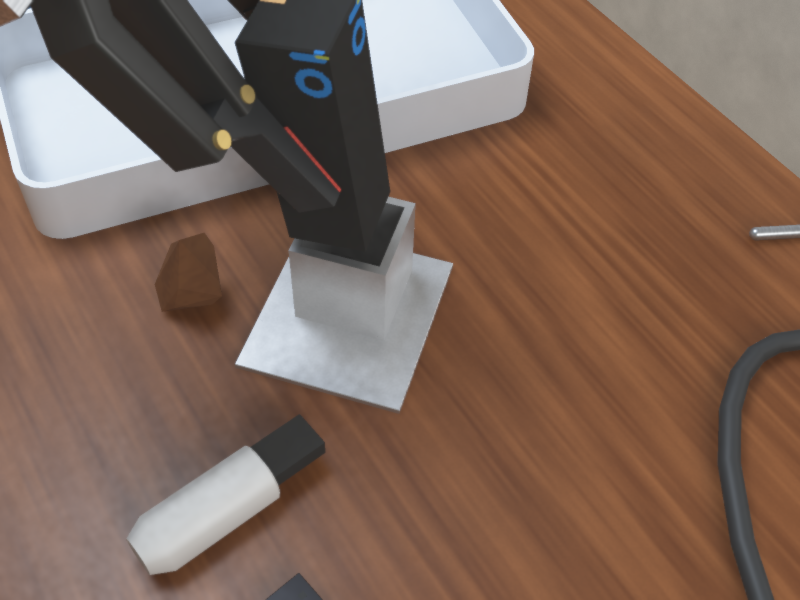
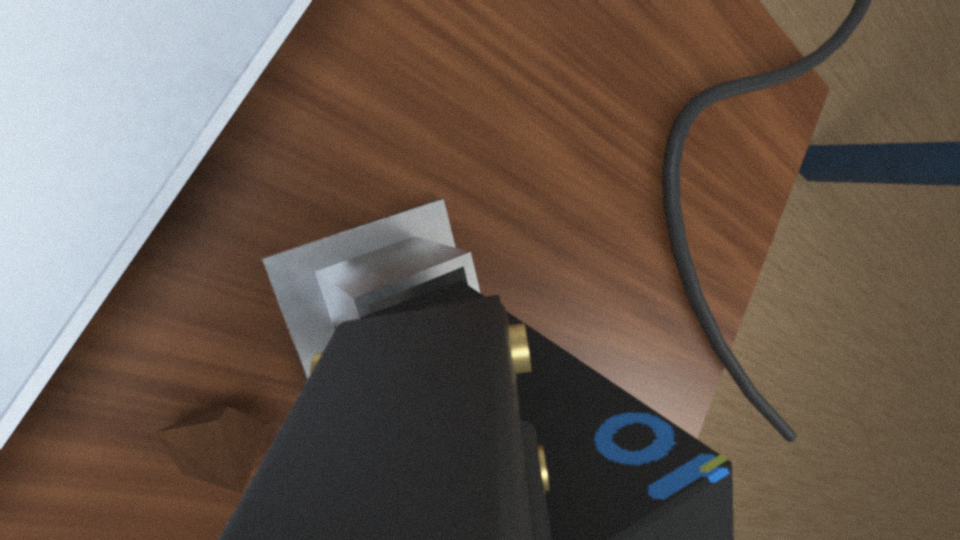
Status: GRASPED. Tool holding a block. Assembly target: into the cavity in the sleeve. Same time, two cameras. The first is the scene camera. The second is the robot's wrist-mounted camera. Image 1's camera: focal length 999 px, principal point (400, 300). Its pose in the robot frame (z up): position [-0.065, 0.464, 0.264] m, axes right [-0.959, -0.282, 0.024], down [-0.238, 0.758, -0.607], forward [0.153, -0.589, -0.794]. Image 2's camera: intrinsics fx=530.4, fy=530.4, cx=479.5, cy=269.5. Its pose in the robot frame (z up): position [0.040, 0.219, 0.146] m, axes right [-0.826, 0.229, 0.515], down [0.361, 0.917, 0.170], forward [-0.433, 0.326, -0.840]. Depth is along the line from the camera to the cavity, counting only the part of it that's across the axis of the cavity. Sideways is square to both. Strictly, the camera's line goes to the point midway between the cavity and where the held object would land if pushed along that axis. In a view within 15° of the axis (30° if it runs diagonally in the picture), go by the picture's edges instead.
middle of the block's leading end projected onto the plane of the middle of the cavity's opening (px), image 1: (341, 223)
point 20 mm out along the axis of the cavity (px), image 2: (473, 358)
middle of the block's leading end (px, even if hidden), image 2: (423, 344)
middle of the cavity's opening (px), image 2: (431, 332)
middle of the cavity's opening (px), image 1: (353, 226)
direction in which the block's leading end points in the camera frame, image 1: [0.09, 0.59, 0.80]
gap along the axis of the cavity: 4 mm
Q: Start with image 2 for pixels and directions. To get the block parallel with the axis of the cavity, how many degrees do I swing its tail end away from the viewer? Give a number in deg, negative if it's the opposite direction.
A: 1.0
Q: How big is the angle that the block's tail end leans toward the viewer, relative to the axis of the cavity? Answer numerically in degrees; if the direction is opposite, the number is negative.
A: 1.0
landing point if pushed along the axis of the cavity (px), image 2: (417, 339)
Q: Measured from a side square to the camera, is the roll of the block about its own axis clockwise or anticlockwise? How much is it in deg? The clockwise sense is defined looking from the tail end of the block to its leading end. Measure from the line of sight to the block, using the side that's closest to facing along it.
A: clockwise, 24.1°
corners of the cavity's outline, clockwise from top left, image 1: (328, 188), (404, 207), (379, 266), (300, 246)
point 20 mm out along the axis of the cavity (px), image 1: (352, 180)
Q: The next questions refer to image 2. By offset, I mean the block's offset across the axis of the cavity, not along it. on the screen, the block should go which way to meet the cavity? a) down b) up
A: b
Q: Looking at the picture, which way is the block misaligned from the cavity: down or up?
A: Down
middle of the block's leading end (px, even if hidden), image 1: (340, 215)
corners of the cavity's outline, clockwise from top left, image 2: (368, 304), (463, 266), (485, 356), (398, 400)
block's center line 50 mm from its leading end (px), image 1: (314, 90)
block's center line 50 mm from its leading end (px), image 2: (540, 470)
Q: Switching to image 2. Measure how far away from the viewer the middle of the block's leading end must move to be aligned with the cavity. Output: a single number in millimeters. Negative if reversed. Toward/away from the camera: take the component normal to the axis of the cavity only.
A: 2
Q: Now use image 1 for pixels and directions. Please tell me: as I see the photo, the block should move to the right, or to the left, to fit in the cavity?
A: To the right
